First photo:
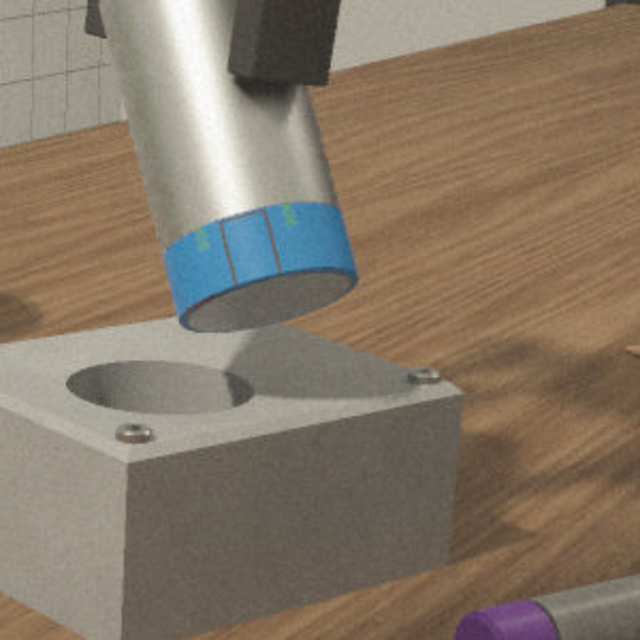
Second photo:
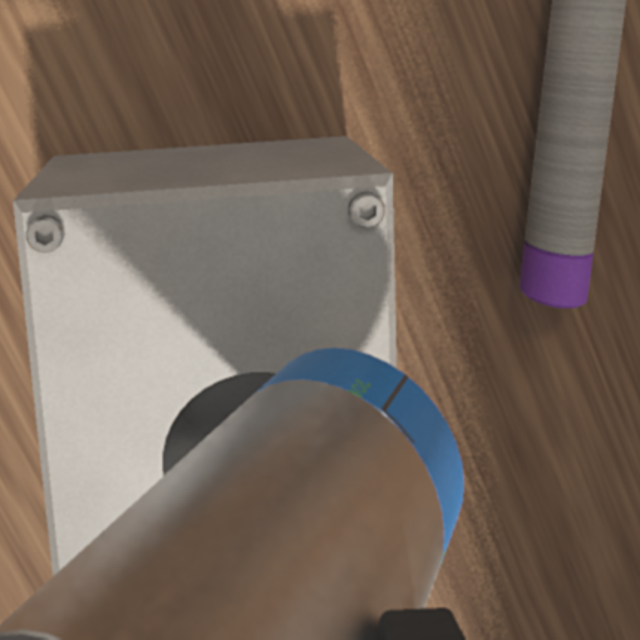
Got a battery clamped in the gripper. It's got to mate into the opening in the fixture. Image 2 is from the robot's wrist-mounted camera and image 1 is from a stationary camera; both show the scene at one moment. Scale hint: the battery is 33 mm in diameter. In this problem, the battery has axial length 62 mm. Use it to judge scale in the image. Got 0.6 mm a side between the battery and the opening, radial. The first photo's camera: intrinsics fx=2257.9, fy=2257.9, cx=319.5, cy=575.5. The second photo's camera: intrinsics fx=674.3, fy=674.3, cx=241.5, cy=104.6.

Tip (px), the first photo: [269, 302]
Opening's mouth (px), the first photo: [160, 386]
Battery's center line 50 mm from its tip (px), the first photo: [202, 41]
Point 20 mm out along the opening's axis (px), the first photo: [165, 278]
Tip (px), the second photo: [355, 452]
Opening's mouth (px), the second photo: [255, 459]
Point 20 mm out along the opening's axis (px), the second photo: [268, 545]
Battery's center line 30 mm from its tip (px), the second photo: [266, 582]
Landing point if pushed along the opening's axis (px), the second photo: [331, 389]
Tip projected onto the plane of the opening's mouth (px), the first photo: [264, 397]

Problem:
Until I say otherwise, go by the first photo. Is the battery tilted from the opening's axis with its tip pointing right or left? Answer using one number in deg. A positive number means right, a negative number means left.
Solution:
17

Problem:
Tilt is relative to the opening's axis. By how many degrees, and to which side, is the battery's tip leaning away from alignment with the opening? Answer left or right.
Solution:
17 degrees, right

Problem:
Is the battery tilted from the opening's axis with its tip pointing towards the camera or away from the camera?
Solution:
Towards

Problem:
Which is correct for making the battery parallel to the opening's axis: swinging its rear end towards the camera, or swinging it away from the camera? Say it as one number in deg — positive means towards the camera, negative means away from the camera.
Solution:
30

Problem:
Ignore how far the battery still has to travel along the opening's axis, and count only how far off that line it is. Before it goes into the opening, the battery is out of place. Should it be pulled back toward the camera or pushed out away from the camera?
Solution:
Pushed out

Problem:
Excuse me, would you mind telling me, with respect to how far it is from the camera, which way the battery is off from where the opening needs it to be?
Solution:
Too near the camera

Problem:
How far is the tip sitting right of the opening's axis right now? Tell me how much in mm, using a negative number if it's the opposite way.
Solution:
18.8

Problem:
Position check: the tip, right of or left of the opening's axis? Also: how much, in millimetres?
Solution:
Right, 18.8 mm

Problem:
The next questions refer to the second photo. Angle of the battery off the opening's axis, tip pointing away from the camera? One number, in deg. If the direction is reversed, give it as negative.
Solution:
13
